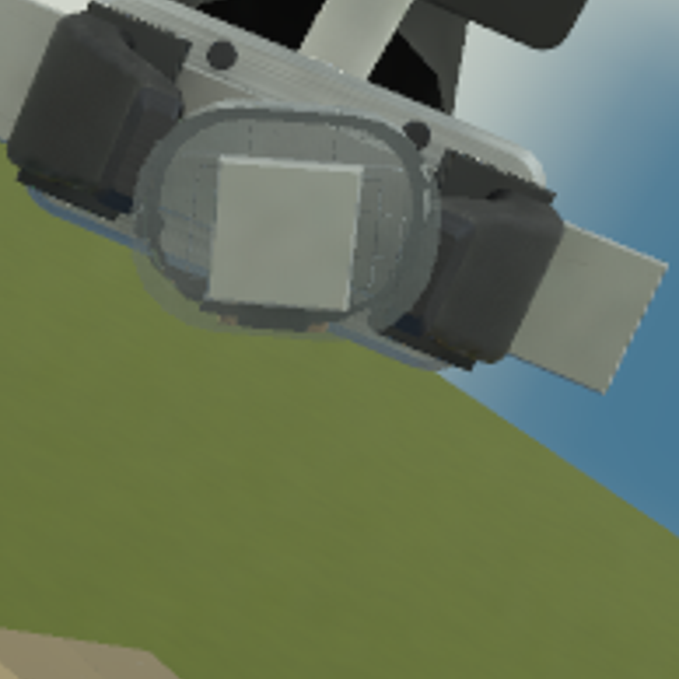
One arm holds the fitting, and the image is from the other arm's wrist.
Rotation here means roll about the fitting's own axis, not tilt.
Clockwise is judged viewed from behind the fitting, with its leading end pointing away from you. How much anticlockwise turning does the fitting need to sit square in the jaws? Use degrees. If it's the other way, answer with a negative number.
18.1
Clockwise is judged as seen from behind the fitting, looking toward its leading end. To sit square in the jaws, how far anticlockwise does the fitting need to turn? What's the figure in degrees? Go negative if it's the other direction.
18.1
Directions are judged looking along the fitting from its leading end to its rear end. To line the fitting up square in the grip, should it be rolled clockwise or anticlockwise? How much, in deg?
18.1° clockwise
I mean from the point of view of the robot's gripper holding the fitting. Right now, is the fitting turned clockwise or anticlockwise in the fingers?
clockwise
